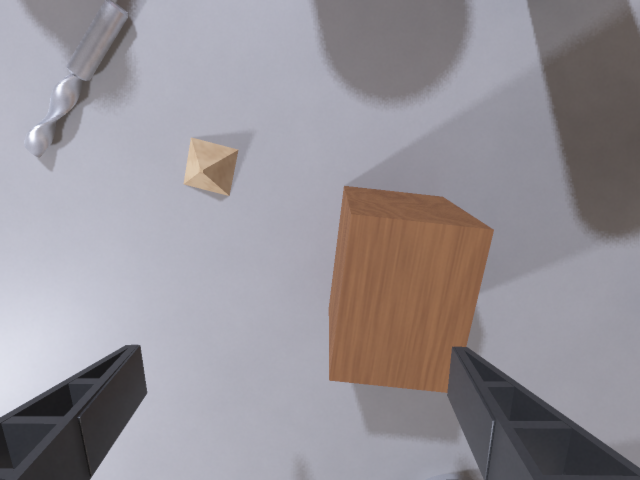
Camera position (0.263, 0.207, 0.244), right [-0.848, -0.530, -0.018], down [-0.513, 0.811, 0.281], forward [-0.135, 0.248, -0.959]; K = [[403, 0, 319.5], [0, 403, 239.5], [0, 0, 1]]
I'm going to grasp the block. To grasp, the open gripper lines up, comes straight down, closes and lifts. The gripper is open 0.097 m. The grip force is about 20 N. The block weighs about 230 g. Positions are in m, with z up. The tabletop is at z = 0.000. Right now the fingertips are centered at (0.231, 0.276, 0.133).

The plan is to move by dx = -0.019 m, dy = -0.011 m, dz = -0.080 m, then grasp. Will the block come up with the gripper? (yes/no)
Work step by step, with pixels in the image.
Open fingertips: (255, 279) and (447, 279)
Their height above the table: 0.053 m
Way in: a finger hits the block at (466, 283).
Answer: no
